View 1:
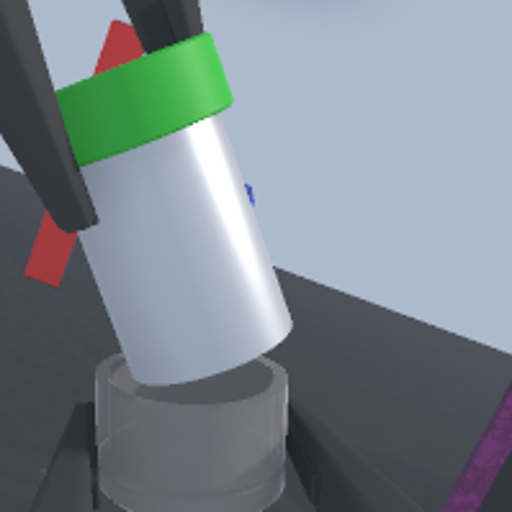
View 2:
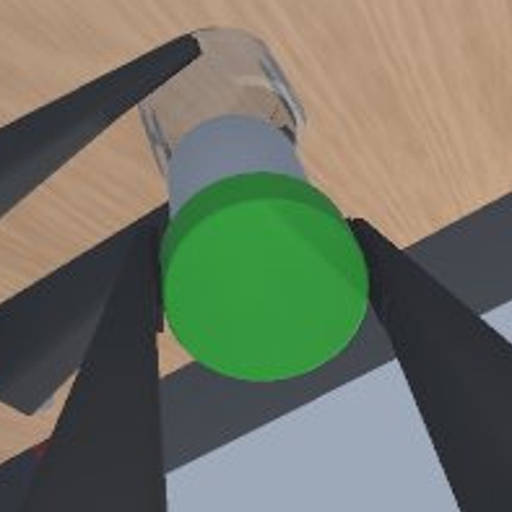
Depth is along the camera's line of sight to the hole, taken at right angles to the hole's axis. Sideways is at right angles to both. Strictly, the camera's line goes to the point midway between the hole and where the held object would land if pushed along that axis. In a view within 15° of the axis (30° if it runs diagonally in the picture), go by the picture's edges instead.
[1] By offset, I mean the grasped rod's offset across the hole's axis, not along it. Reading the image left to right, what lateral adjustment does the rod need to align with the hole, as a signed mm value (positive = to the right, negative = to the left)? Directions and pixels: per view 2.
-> +3.1 mm
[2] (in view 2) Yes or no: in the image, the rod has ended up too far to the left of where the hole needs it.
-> Yes
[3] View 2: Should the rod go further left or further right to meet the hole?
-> right
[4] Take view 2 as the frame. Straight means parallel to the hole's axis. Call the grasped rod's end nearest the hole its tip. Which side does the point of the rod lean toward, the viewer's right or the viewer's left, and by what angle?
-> The viewer's right, 3°
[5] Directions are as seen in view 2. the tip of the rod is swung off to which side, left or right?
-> right
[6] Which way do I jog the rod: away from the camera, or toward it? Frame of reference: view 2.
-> toward
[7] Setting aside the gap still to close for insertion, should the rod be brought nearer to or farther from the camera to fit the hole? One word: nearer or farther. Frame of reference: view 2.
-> nearer
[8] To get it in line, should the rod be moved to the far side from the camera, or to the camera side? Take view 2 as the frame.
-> To the camera side, 4.6 mm.
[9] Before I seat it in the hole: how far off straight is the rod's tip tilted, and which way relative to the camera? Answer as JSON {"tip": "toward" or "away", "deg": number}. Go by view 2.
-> {"tip": "away", "deg": 20}
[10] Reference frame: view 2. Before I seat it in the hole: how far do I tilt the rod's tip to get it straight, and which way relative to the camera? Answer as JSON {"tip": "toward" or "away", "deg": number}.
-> {"tip": "toward", "deg": 20}
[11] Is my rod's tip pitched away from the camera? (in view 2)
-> Yes.
